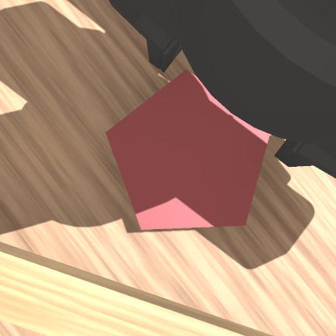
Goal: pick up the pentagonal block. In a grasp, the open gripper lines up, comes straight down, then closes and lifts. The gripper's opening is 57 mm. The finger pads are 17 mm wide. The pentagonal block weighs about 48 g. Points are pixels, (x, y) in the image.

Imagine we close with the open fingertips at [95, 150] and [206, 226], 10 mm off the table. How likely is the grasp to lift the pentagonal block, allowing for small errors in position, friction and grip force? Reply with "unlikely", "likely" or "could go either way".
unlikely
